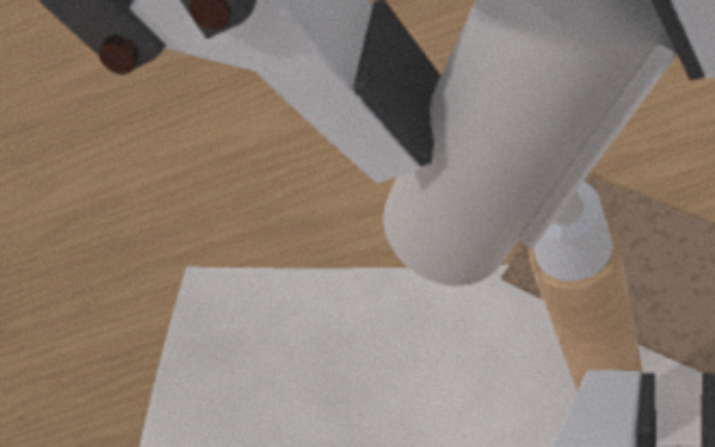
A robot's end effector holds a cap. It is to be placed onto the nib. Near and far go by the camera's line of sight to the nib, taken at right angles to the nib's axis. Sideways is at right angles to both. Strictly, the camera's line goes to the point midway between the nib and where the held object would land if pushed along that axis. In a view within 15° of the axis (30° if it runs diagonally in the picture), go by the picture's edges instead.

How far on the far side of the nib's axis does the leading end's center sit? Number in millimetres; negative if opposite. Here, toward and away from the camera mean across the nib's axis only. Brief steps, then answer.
Leading end at (446, 227), nib at (555, 178)
Gap along the axis ≈ 13.5 mm
Pushed straight on, it lands at (467, 272)
Its miss has a component of 60.6 px closer to the camera
Scale that way ≈ 4.73 px/mm
Offset = 60.6 / 4.73 = 12.8 mm
So: -12.8
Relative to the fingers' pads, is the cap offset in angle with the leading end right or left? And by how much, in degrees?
Left, 47°
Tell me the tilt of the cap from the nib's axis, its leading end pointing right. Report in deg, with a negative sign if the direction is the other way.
-29
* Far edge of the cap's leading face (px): (436, 172)
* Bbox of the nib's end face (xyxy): [543, 168, 568, 189]
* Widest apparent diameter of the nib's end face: 26 px
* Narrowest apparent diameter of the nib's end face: 21 px
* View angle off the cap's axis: 34°
